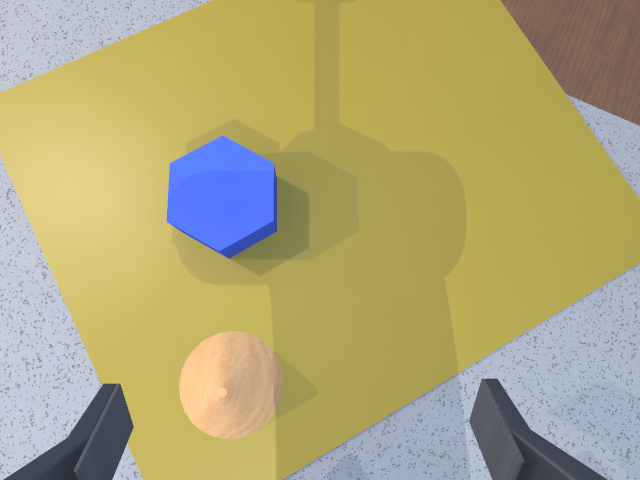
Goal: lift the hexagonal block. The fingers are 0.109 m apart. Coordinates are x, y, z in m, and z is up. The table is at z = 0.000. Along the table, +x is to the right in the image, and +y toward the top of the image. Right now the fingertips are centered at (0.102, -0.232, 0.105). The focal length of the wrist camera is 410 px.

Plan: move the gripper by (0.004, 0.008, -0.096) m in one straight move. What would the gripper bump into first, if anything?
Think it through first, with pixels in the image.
Path of the gripper's tip: (304, 403) to (312, 352)
Height above the table: 0.105 m to 0.009 m
After 0.085 m, a finger hits the cone at (206, 371).
Answer: The cone

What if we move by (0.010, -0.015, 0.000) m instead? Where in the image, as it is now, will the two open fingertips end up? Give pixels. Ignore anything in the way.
(157, 458) and (509, 451)

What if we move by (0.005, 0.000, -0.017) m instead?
(162, 395) and (469, 391)
